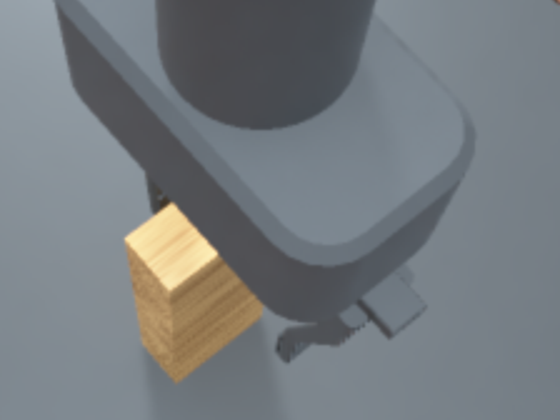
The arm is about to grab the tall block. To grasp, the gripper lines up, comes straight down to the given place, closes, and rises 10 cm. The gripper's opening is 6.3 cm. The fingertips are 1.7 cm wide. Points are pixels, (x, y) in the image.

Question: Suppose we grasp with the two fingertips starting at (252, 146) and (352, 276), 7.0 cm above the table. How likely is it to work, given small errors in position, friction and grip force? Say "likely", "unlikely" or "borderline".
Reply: unlikely
